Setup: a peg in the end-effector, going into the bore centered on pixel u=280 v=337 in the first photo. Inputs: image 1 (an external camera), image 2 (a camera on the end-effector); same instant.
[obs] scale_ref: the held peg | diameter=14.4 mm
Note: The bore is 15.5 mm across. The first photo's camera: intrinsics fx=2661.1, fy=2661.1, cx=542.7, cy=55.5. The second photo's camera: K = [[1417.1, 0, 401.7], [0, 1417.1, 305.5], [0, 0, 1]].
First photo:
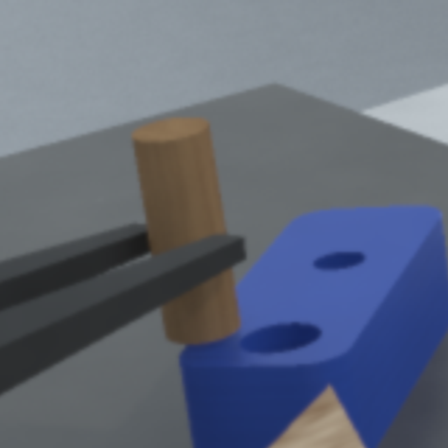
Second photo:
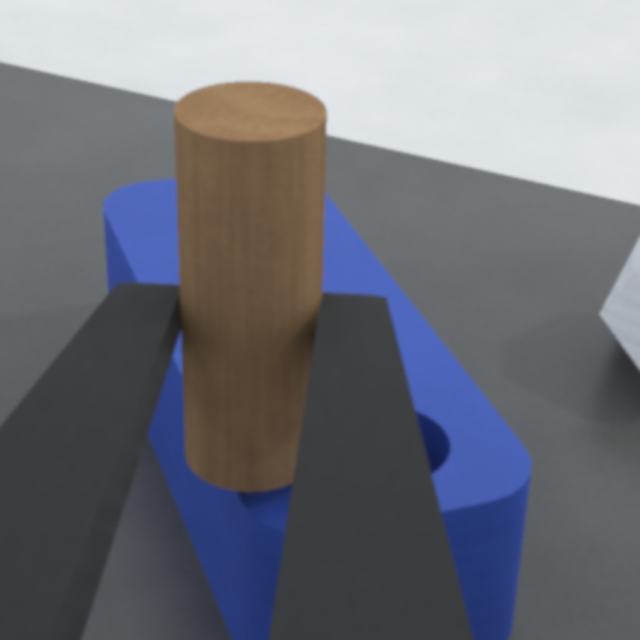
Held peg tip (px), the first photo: (203, 329)
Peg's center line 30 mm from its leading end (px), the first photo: (178, 179)
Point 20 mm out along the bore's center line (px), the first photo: (266, 237)
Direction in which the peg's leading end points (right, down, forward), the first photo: [0.12, 0.96, 0.27]
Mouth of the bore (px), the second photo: (381, 443)
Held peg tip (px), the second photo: (251, 450)
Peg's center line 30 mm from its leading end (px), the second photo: (251, 203)
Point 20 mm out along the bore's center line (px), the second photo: (390, 288)
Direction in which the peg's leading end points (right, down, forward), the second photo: [-0.05, 0.86, 0.51]
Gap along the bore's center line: 0.21 cm
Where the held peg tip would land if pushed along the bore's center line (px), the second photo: (251, 465)
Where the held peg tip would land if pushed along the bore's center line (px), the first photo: (204, 339)

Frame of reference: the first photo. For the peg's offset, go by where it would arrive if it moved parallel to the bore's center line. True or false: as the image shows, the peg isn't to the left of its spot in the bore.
False

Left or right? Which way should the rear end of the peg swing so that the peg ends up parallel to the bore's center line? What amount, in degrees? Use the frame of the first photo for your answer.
Right, 1 degree

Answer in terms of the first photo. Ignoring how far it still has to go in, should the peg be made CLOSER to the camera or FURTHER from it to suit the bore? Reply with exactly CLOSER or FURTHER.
CLOSER

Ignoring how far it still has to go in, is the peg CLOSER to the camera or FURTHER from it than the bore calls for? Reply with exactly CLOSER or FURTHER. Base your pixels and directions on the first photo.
FURTHER

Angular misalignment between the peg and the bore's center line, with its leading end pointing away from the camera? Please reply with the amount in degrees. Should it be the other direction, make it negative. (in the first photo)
+1

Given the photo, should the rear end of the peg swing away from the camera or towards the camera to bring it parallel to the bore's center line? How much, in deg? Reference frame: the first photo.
Away, 1 degree

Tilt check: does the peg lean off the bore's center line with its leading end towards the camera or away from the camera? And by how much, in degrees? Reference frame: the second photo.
Away, 1 degree

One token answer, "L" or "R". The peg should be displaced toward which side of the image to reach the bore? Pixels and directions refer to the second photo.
R

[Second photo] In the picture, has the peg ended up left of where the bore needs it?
Yes
